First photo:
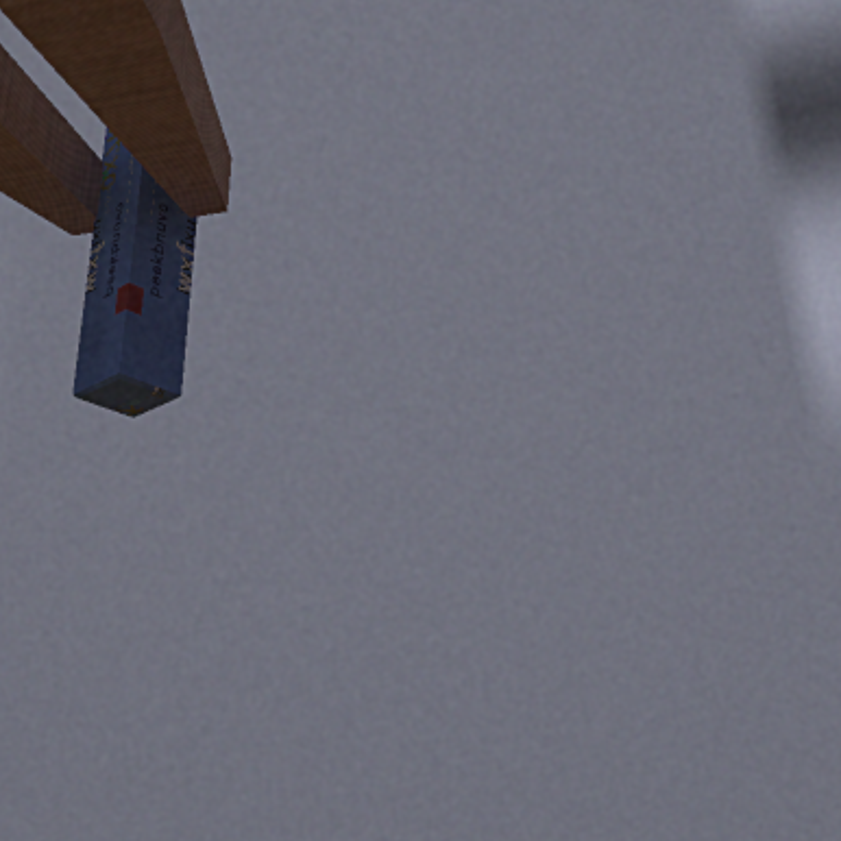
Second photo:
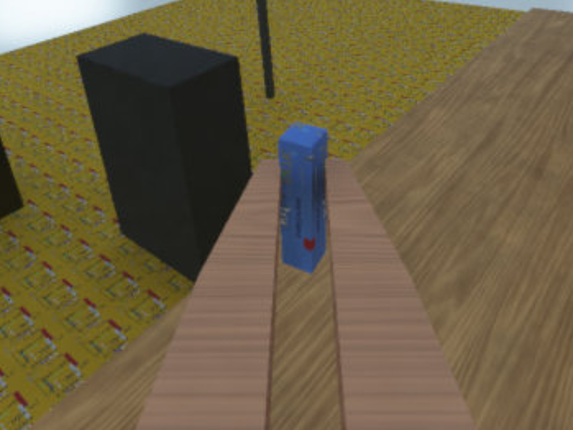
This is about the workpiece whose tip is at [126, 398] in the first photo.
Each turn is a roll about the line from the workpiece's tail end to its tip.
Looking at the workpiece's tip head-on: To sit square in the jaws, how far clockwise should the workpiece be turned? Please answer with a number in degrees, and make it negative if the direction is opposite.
27
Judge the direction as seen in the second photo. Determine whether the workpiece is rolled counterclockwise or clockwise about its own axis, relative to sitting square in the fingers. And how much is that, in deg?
Clockwise, 27°
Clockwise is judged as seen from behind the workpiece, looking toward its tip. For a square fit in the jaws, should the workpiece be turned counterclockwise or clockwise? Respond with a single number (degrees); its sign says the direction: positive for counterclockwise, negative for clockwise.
27
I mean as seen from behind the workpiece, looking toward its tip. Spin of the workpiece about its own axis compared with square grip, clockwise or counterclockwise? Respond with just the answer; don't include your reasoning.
Clockwise
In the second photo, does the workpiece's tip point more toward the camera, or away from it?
Away
